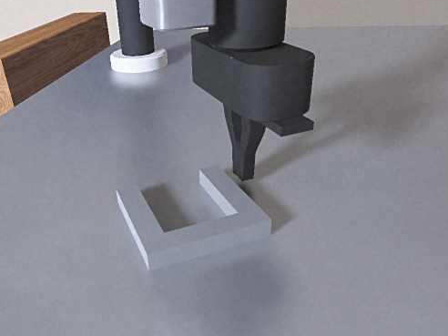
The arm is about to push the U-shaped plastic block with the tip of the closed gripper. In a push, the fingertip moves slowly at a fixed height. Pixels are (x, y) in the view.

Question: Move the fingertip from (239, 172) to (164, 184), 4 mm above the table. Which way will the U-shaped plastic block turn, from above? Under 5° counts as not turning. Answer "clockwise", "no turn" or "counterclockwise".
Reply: counterclockwise
